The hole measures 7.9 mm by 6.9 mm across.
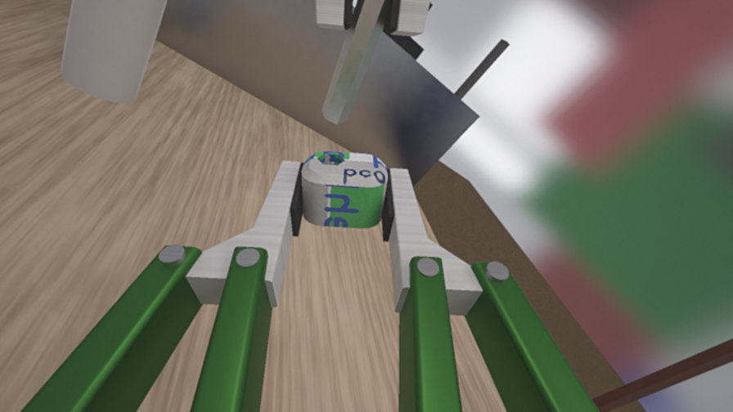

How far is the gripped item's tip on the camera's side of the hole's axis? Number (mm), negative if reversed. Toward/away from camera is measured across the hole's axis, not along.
-4.8
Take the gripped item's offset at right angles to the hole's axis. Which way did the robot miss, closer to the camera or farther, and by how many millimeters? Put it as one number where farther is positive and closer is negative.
+4.8 mm
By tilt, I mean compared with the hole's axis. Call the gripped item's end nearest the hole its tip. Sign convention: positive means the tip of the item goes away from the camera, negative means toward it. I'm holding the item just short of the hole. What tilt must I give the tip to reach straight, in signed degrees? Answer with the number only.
-13
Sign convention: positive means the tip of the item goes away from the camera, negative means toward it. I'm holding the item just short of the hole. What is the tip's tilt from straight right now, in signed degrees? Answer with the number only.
13
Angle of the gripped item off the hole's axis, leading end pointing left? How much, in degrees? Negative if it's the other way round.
16
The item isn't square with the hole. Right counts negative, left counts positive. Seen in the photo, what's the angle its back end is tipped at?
-16°
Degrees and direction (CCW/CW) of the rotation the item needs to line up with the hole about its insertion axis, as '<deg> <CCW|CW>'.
9 CCW
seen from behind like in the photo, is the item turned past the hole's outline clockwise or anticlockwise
clockwise
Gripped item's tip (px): (333, 117)
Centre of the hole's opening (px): (331, 159)
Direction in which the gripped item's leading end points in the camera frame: [-0.36, 0.64, 0.68]
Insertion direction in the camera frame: [-0.08, 0.82, 0.57]
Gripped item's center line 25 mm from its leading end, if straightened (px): (337, 9)
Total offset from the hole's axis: 4.8 mm
